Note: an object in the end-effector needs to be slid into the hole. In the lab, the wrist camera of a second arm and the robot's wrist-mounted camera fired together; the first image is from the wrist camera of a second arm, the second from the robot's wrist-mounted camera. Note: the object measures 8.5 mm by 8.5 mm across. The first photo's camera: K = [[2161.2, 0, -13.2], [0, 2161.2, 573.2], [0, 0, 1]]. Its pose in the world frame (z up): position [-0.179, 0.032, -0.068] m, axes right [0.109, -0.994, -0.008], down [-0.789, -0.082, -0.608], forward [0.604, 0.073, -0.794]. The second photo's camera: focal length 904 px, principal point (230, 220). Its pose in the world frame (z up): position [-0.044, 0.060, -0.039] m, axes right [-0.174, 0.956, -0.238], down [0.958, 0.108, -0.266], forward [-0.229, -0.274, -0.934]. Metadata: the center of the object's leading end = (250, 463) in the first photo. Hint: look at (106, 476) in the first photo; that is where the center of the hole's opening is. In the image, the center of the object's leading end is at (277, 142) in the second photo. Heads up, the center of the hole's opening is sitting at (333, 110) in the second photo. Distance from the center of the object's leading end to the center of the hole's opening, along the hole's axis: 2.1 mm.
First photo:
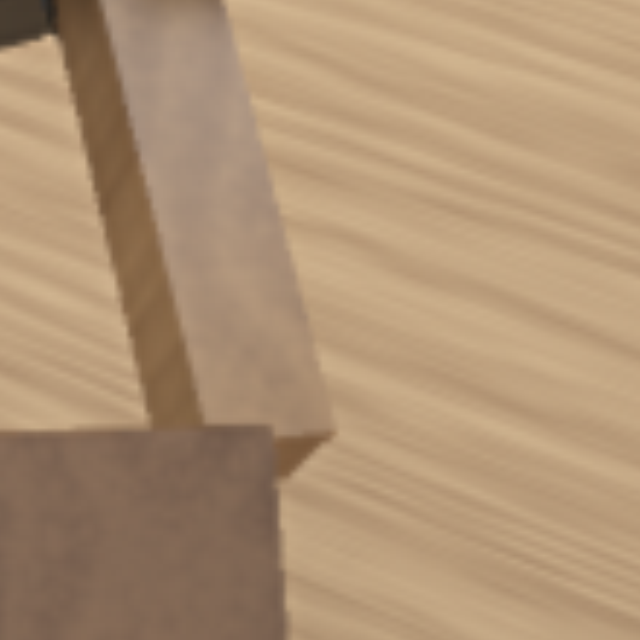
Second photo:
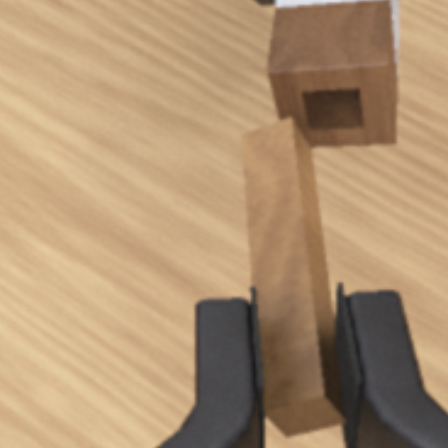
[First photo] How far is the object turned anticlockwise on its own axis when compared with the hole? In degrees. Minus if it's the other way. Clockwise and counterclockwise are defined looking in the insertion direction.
+13.9
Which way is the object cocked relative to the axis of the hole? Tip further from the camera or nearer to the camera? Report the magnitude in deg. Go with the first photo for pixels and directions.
1.4° further
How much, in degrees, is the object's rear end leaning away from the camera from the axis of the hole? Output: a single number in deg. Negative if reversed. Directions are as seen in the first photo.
-1.4
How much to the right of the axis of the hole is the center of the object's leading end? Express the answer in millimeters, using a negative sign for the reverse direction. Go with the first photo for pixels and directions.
+8.8
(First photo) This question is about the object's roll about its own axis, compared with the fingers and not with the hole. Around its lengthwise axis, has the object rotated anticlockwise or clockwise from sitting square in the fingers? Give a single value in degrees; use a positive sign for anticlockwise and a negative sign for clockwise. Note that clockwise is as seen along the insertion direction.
+24.2
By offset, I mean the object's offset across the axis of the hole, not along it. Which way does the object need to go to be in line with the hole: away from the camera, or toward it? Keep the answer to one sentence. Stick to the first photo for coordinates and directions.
It needs to go toward the camera.
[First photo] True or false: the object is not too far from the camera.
False
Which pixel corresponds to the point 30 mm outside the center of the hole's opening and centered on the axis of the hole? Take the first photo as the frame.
(85, 35)
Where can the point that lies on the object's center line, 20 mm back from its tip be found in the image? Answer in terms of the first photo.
(179, 178)
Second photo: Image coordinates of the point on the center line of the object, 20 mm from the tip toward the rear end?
(287, 244)
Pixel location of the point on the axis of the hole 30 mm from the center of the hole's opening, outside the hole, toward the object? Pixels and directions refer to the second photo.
(320, 274)
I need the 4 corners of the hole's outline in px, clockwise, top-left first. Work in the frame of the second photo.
(301, 91), (359, 88), (364, 127), (309, 130)
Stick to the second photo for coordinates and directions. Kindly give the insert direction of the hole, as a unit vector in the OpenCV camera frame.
[0.12, -0.80, 0.58]
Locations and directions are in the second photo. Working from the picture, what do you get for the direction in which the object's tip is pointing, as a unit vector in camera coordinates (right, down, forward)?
[-0.04, -0.78, 0.62]
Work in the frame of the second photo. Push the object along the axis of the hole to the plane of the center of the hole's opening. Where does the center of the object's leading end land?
(278, 132)
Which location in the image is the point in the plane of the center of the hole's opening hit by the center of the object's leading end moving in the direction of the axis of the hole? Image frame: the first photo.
(252, 495)
